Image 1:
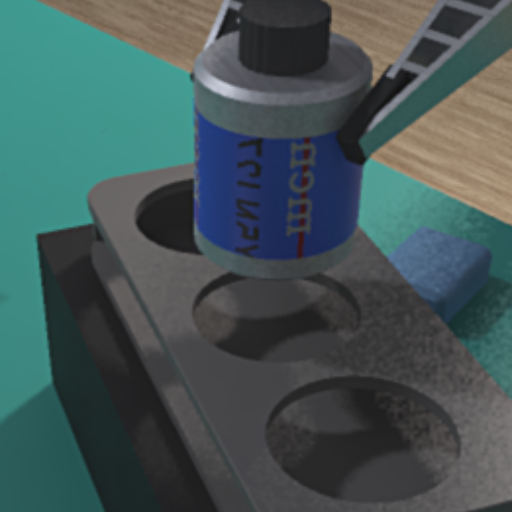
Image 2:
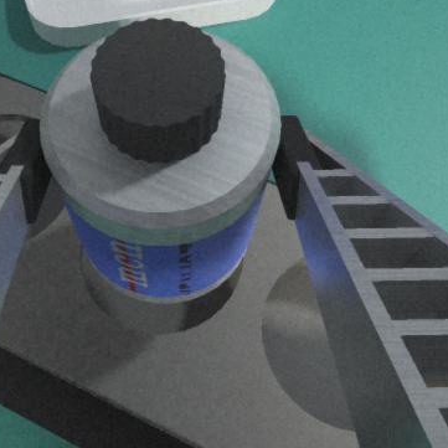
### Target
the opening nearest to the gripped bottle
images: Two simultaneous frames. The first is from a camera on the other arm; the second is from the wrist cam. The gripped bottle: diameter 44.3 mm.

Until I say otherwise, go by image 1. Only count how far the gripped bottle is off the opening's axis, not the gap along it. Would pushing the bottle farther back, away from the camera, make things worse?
Yes
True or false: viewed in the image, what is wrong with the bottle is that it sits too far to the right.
False
